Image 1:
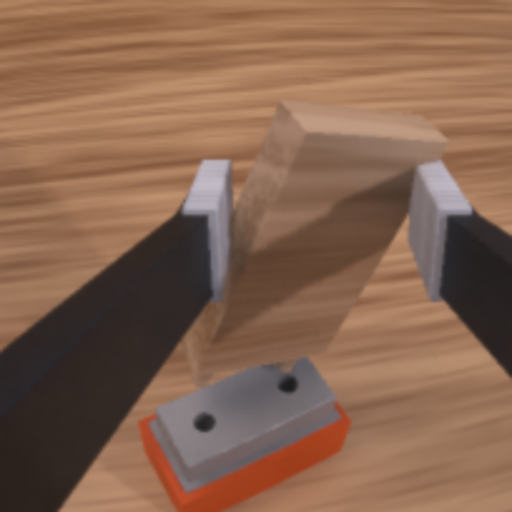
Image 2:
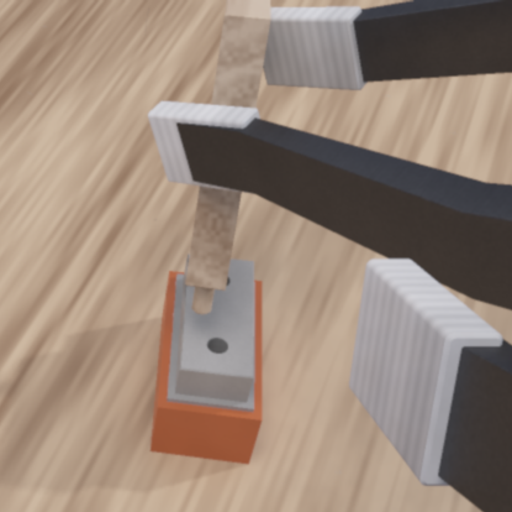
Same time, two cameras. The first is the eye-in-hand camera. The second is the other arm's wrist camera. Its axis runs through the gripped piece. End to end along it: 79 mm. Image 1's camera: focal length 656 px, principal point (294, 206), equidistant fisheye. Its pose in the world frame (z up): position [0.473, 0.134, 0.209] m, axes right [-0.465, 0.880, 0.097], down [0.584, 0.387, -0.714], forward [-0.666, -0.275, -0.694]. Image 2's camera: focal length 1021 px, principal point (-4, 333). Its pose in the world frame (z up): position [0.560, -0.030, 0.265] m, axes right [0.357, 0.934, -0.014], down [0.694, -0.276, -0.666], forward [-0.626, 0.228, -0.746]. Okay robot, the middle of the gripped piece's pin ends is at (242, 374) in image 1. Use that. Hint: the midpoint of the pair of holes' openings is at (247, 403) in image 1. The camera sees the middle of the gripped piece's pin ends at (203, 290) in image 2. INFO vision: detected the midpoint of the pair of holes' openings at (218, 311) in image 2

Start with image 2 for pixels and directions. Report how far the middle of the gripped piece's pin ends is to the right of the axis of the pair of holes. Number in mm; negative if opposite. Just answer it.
-5.4
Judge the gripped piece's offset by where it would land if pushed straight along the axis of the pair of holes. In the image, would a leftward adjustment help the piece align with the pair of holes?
No
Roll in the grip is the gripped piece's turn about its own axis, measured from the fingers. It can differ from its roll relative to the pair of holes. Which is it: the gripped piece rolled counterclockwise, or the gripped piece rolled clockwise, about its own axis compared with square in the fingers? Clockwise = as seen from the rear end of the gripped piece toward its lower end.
Counterclockwise
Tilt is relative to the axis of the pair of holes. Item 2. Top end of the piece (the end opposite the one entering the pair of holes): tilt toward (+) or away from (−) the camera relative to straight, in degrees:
-19°
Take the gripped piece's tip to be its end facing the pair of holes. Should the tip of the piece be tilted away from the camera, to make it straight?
Yes
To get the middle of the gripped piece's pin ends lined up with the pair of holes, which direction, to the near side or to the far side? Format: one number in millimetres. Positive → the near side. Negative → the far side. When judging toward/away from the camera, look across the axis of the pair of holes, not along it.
0.6
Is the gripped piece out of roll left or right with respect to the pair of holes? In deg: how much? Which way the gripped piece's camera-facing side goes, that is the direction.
3° left
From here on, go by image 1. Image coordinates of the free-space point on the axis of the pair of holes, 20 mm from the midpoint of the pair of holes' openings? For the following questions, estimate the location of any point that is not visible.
(250, 364)
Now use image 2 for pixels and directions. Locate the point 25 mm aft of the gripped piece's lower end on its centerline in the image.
(216, 207)
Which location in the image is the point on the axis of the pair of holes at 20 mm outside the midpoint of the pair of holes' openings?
(229, 261)
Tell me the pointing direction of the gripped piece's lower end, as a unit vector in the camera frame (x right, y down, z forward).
[-0.04, 0.87, 0.49]
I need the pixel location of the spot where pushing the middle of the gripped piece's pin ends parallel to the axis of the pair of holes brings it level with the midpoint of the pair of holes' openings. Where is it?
(200, 306)
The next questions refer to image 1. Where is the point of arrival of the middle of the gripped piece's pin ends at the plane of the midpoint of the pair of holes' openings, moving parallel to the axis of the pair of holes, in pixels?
(241, 386)
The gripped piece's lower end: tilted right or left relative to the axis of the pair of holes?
Left
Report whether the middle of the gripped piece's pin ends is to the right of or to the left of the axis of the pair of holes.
Left
